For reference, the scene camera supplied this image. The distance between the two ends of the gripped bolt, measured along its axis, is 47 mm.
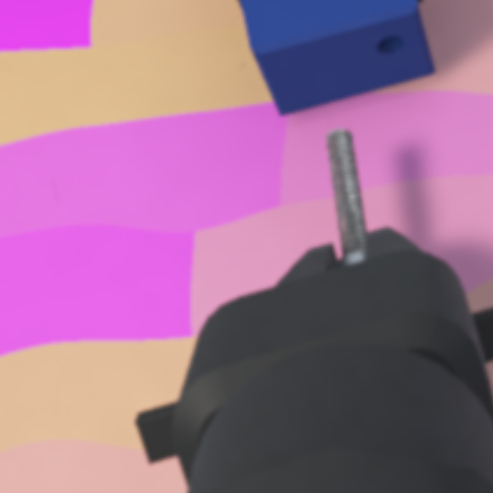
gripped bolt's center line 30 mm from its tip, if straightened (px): (359, 222)
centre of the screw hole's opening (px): (390, 45)

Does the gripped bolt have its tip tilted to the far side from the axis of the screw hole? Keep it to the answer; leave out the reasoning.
no
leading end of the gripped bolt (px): (339, 135)
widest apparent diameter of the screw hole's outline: 28 px
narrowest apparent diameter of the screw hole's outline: 17 px
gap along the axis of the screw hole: 26.9 mm

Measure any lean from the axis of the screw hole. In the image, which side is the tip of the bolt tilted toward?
Right
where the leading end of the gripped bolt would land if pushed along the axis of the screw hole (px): (321, 62)
